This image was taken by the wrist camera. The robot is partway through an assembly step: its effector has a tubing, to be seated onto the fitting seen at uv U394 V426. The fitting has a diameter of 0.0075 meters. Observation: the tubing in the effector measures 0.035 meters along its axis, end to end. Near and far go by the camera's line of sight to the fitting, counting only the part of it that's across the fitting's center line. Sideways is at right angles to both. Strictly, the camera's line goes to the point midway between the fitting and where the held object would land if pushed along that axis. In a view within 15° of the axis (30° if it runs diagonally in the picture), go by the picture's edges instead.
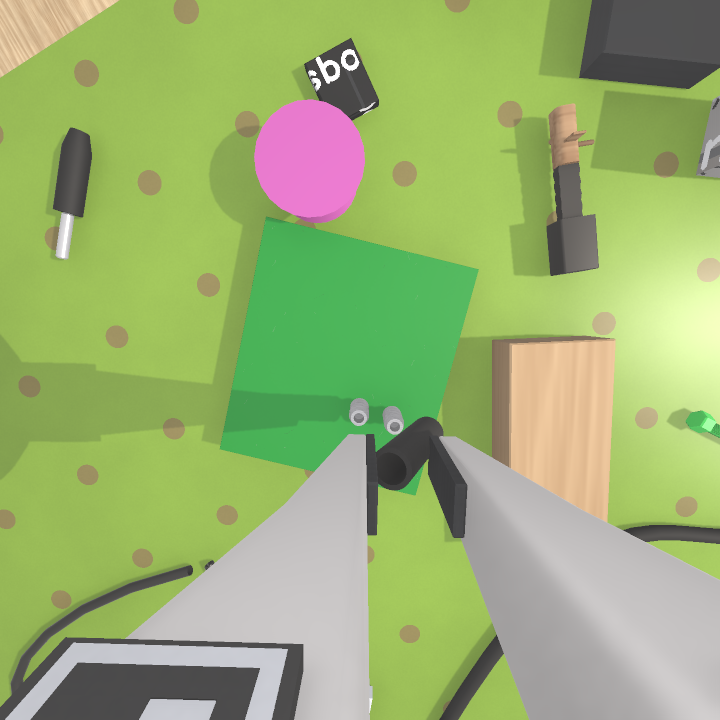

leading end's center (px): (427, 432)
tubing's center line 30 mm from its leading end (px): (397, 462)
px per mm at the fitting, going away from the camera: 2.7
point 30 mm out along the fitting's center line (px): (403, 460)
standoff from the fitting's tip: 12.8 mm
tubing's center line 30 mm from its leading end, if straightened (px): (448, 472)
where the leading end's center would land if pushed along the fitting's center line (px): (421, 420)
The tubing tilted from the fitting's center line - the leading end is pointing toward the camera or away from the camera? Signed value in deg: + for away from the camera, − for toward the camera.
12
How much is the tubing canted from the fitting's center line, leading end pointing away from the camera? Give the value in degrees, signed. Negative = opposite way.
12
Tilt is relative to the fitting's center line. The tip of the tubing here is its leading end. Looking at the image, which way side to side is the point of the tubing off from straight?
Right
